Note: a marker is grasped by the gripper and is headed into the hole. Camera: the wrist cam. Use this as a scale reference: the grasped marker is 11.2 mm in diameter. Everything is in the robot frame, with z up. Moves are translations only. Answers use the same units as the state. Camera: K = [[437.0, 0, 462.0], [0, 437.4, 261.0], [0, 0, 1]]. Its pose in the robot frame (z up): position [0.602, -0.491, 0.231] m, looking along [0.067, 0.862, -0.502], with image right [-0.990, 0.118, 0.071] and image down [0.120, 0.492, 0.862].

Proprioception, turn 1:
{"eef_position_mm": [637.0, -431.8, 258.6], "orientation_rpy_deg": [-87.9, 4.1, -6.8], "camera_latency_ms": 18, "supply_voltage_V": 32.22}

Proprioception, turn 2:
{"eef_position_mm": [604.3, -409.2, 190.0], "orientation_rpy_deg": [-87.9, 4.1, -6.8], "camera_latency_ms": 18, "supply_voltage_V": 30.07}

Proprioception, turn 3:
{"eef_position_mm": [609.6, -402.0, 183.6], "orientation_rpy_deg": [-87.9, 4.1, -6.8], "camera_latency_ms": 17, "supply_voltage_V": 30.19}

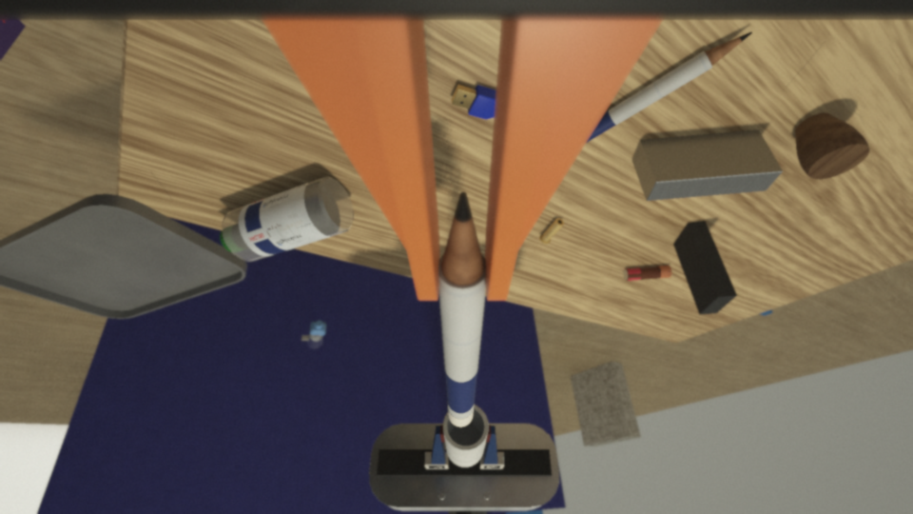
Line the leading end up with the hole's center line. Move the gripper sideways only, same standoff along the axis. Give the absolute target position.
[607.0, -401.6, 182.7]

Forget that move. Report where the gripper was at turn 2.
[604.3, -409.2, 190.0]
